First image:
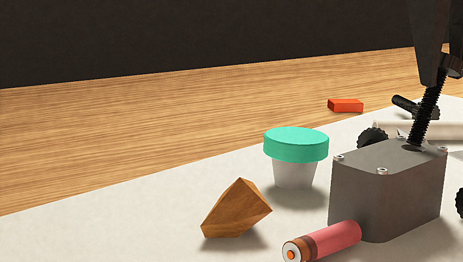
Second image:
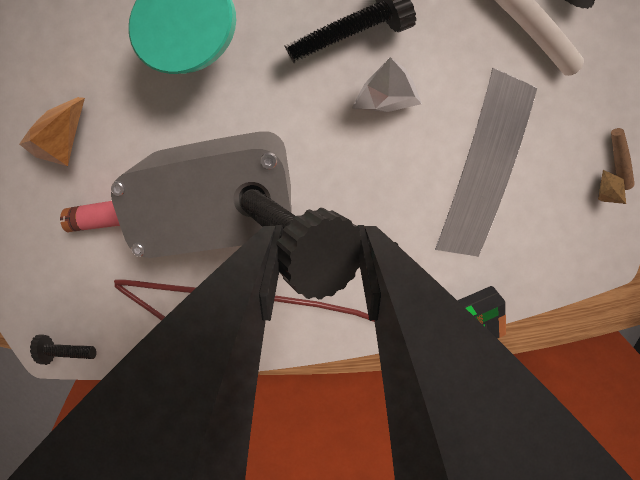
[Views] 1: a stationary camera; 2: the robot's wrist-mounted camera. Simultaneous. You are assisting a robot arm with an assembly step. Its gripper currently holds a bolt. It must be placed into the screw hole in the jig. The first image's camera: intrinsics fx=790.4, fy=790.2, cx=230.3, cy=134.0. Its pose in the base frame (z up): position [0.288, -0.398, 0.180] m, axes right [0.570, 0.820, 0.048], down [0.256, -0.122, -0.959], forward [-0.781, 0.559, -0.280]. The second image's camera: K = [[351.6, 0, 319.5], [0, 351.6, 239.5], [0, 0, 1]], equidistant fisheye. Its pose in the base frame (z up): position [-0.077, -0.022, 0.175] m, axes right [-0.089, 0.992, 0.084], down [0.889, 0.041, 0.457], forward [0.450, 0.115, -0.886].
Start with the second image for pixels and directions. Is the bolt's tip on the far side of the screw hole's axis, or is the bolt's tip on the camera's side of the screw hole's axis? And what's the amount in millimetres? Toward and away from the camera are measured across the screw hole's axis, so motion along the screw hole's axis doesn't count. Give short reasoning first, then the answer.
The second image: tip at [251, 200], screw hole at [252, 199]
The first image: tip at [413, 144], screw hole at [413, 147]
Let g be the gap along the axis, d the offset away from the second image's camera, and s the offset to the right in the second image
s ≈ -0.2 mm
In the second image it looks 0.3 mm out along the axis: 0.36 g + 0.93 d = 0.3
In the first image it looks 2.1 mm out along the axis: 0.96 g - 0.22 d + 0.16 s = 2.1
Solving: g = 2.1 mm, d = -0.5 mm
Answer: Camera's side, 0.5 mm

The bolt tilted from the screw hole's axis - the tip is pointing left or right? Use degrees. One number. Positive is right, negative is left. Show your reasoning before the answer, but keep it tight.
Tip at [251, 200]
50 mm back along its center line: [313, 248]
If it were straight, that would be at [234, 266]
The difference has a component of 73.1 px right
At about 3.61 px/mm, that's 73.1 / 3.61 = 20.2 mm
Its tail end leans asin(20.2 / 50) = 24° that way, so its tip points left
Answer: -24

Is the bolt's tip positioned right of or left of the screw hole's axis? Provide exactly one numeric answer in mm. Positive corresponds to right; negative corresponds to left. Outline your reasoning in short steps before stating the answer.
Tip at [251, 200], screw hole at [252, 199]
Gap along the axis ≈ 2.1 mm
Pushed straight in, it lands at [251, 198]
Its miss has a component of 0.4 px left
Scale that way ≈ 2.45 px/mm
Offset = 0.4 / 2.45 = 0.2 mm
Answer: -0.2

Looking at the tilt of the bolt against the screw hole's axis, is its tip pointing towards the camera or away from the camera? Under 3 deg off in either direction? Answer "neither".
Away
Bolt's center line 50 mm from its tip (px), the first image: [441, 69]
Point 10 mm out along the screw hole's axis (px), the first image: [415, 132]
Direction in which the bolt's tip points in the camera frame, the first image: [-0.36, 0.93, -0.05]
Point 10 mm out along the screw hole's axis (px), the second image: [249, 209]
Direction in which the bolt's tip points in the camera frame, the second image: [-0.51, -0.36, 0.78]
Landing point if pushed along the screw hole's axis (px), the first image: [412, 147]

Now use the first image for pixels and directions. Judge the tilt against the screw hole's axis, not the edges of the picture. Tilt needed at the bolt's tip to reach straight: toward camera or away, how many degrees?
Away, 23°
